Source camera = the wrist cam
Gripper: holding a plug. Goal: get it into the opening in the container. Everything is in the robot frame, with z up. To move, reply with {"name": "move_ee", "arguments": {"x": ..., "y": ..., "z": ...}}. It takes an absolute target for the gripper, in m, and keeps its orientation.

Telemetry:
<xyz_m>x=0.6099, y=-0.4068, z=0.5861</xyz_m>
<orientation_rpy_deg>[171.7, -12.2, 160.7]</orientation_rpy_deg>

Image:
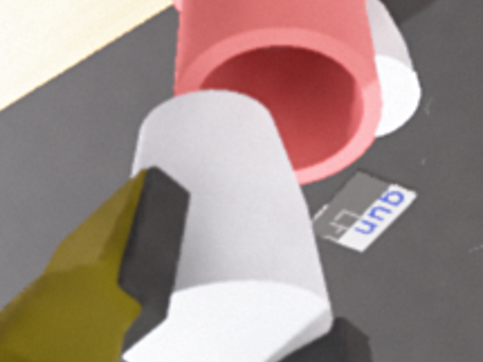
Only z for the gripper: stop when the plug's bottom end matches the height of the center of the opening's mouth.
{"name": "move_ee", "arguments": {"x": 0.6099, "y": -0.4068, "z": 0.5827}}
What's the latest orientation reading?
[171.7, -12.2, 160.7]
